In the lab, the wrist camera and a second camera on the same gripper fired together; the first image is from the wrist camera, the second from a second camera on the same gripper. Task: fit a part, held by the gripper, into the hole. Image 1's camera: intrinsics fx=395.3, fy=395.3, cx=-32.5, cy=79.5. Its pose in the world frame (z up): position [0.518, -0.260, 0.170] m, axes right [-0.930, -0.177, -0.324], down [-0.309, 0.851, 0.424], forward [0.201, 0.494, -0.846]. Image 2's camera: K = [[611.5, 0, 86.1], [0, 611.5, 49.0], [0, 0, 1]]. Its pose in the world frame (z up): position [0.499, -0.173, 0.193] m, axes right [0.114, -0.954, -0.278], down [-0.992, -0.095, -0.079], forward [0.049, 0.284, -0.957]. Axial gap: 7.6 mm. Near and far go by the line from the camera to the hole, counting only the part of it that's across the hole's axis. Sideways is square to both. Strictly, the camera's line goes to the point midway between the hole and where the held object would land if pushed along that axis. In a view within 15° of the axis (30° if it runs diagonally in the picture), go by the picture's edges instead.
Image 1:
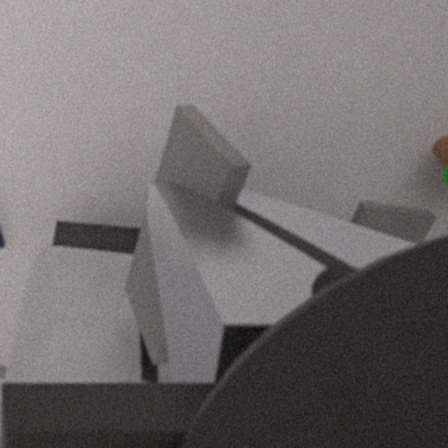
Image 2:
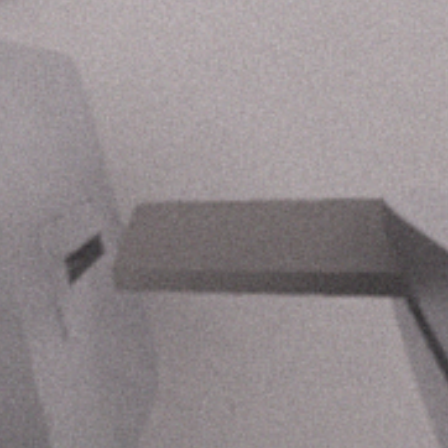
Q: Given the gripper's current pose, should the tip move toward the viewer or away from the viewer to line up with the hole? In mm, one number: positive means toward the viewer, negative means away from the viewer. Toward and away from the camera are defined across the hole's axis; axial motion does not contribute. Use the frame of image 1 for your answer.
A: 0

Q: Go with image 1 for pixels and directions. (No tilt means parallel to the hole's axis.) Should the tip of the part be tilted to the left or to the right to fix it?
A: The tip should be tilted to the right.

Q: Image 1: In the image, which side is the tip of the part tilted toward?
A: Left

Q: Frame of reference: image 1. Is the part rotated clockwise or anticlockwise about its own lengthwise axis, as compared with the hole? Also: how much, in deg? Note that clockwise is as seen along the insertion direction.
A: anticlockwise, 19 deg

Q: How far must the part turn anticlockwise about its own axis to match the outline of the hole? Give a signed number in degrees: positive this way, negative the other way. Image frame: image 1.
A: -19

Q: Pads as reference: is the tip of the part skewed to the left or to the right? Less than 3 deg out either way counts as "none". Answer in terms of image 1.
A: none
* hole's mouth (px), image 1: (148, 341)
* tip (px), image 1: (144, 323)
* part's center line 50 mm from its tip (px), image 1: (188, 194)
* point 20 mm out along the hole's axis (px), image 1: (146, 294)
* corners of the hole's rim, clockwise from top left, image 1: (138, 306), (153, 308), (159, 383), (141, 379)
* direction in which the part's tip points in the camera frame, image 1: [0.00, 0.89, 0.46]
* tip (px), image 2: (126, 242)
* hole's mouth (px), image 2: (86, 256)
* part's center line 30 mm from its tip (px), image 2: (307, 242)
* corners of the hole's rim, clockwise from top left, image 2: (64, 259), (99, 231), (105, 253), (71, 287)
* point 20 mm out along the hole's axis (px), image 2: (196, 232)
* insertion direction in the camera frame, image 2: [-0.93, 0.29, 0.24]
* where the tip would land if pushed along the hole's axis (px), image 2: (86, 251)
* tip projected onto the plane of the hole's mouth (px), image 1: (144, 340)

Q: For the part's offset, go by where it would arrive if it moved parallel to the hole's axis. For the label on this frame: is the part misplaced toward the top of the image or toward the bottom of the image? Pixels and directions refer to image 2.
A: Top

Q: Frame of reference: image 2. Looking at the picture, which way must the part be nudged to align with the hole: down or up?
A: Down
